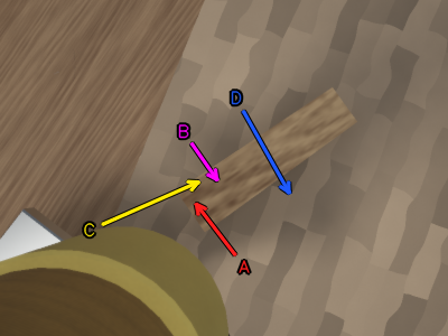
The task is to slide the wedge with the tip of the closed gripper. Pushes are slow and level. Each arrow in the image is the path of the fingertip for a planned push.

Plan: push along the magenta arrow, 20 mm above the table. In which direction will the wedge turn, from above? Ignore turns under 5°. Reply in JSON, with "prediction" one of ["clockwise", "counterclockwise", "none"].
{"prediction": "counterclockwise"}
